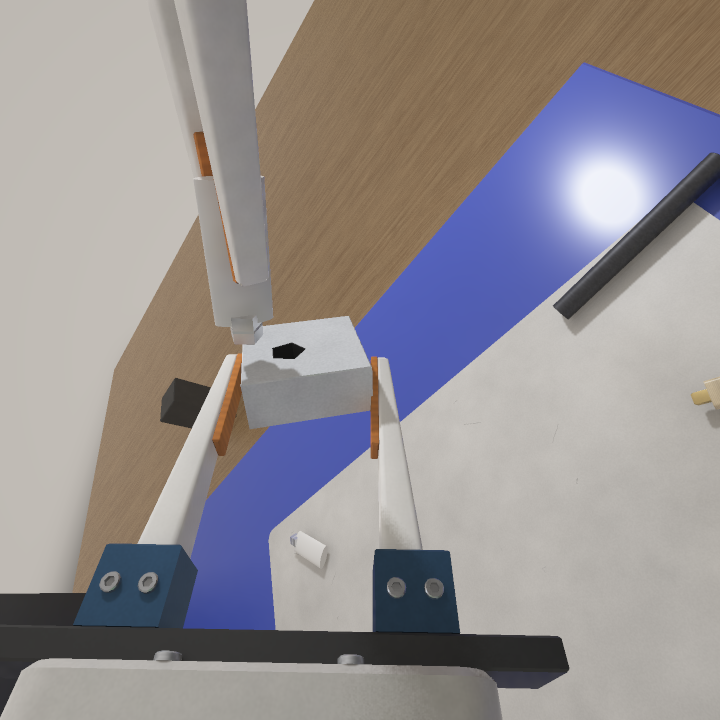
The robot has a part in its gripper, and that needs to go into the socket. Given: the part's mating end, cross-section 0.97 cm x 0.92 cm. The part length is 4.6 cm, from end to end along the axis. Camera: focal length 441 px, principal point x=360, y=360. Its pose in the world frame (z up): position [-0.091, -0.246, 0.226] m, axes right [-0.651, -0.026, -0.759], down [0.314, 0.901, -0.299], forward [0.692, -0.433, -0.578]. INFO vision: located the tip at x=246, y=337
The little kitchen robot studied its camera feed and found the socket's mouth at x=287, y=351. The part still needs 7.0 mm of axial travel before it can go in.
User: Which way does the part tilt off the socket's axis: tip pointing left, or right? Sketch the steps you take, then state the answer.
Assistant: Tip at x=246, y=337
10 mm back along its center line: x=243, y=308
If it were straight, that would be at x=241, y=307
The difference has a component of 2.5 px right
At about 3.52 px/mm, that's 2.5 / 3.52 = 0.7 mm
Its tail end leans asin(0.7 / 10) = 4° that way, so its tip points left
=> left
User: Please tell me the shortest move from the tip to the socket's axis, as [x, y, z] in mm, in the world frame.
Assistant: [-6.0, -3.4, -9.5]
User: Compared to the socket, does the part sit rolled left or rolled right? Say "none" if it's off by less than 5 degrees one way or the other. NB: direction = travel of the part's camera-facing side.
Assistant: right
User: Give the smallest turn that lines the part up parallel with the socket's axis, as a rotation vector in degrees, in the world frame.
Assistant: [0, 4, 5]
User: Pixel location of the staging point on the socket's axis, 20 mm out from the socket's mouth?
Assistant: x=279, y=292
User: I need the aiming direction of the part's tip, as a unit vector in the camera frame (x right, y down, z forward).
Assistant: [-0.05, 0.82, 0.56]
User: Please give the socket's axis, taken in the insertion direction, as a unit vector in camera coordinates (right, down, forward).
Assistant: [0.04, 0.86, 0.51]
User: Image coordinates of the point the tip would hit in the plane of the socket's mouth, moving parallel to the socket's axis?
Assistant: x=250, y=357
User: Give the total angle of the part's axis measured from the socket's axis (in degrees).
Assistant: 6
